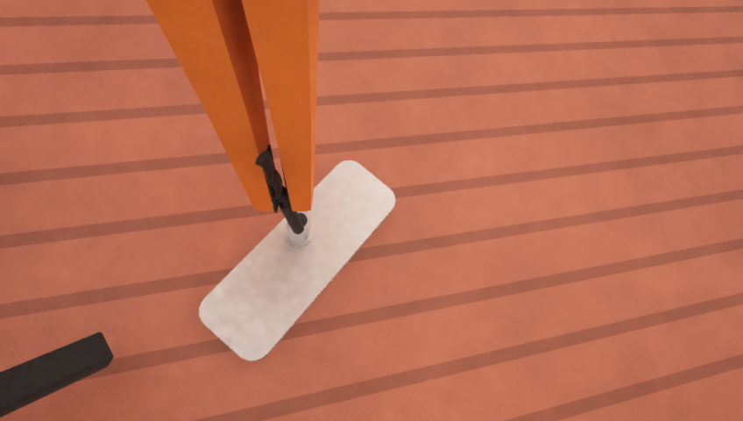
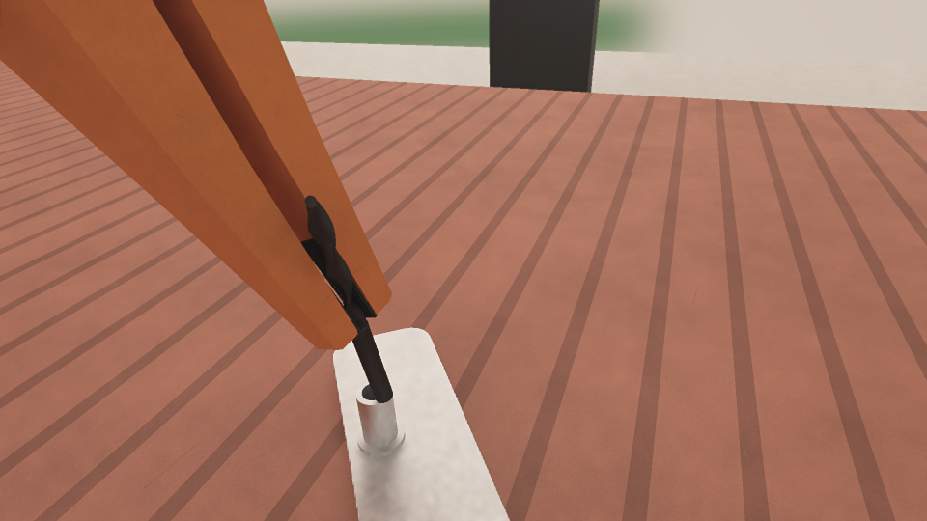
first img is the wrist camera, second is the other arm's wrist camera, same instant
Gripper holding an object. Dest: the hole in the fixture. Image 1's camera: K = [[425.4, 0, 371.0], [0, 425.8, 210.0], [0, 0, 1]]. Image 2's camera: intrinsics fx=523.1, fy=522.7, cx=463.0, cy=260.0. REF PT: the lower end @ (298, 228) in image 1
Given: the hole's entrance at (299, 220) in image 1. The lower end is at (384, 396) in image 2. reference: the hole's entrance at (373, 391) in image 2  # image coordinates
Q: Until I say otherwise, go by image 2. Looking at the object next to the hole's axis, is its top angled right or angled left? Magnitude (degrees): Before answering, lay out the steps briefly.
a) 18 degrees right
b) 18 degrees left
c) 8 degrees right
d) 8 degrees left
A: Lower end at (384, 396)
50 mm back along its center line: (334, 263)
If it were straight, that would be at (361, 242)
The difference has a component of 29.6 px left
At about 4.46 px/mm, that's 29.6 / 4.46 = 6.6 mm
Its top leans asin(6.6 / 50) = 8° that way, so its lower end points right
Answer: d
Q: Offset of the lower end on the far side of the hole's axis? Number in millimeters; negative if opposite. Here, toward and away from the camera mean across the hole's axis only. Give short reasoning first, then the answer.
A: Image 2: lower end at (384, 396), hole at (373, 391)
Image 1: lower end at (298, 228), hole at (299, 220)
Let g be the gap along the axis, d the offset away from image 2's camera, and s the offset to the right in image 2
s ≈ 2.7 mm
In image 2 it looks -2.0 mm out along the axis: 0.72 g + 0.69 d - 0.01 s = -2.0
In image 1 it looks -0.2 mm across the axis (right is positive): 0.66 d + 0.75 s = -0.2
Solving: g = 0.5 mm, d = -3.4 mm
Answer: -3.4
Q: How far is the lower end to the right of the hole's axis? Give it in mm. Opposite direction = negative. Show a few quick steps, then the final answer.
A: Lower end at (384, 396), hole at (373, 391)
Gap along the axis ≈ 0.5 mm
Pushed straight in, it lands at (384, 397)
Its miss has a component of 9.8 px right
Scale that way ≈ 3.56 px/mm
Offset = 9.8 / 3.56 = 2.8 mm
Answer: 2.8
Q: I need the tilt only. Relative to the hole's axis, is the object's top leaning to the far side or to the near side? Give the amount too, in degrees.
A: near side, 7 degrees
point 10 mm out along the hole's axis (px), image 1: (300, 212)
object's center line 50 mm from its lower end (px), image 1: (274, 180)
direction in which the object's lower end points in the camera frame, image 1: [0.00, 0.36, 0.93]
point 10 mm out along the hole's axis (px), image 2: (369, 365)
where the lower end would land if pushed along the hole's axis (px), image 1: (298, 229)
